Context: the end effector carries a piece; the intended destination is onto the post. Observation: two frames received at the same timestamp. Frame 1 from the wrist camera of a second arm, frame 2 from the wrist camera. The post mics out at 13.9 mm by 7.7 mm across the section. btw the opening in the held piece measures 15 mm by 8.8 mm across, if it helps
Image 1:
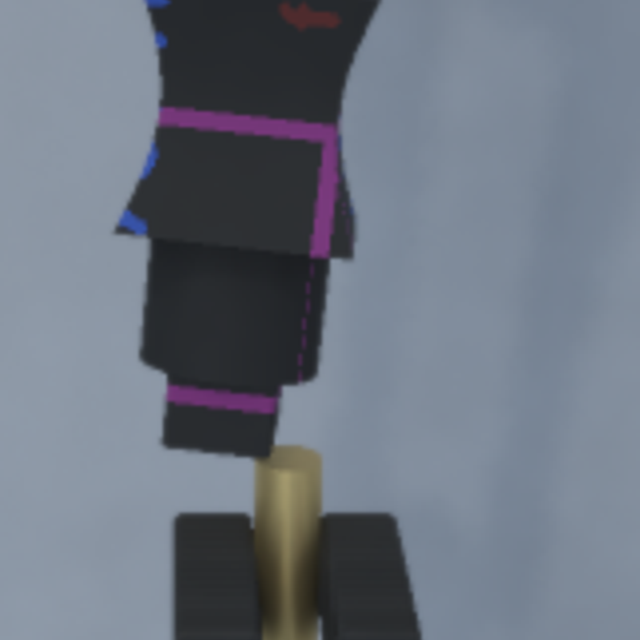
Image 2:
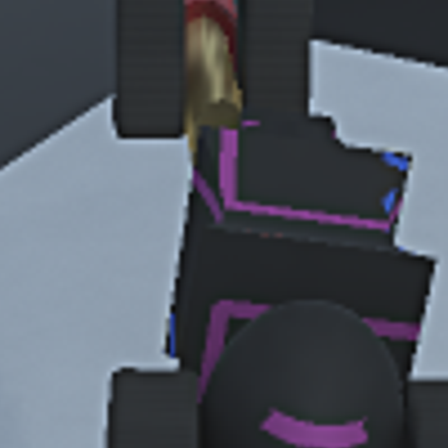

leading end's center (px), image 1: (222, 433)
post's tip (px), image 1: (288, 457)
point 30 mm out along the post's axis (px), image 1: (293, 194)
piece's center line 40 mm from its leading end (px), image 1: (257, 87)
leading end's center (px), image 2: (277, 174)
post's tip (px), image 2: (219, 147)
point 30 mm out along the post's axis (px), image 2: (243, 261)
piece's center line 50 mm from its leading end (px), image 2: (294, 362)
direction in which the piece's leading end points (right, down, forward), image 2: [-0.01, -0.48, 0.88]
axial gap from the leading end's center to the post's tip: 2.1 mm
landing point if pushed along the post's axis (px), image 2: (275, 166)
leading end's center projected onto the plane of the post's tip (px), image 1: (221, 451)
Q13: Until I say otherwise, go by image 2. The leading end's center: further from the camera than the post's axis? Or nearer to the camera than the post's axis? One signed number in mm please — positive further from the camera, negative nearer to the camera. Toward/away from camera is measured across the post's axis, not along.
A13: 4.7
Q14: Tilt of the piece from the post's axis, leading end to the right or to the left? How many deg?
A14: right, 4 deg
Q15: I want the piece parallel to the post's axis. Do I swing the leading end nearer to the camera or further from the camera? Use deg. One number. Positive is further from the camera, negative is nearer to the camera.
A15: -4
